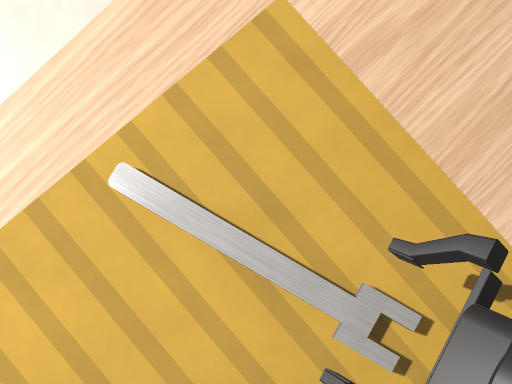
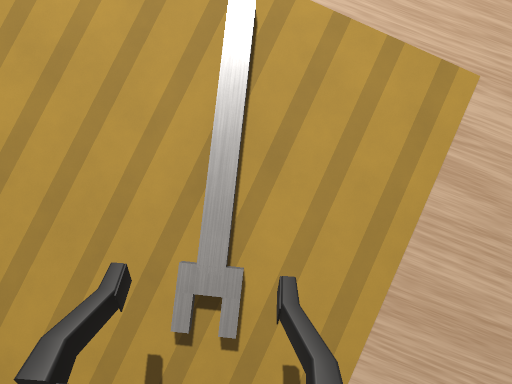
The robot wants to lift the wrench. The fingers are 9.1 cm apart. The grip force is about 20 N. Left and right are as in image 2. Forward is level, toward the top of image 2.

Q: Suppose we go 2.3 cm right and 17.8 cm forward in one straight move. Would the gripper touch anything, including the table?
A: No
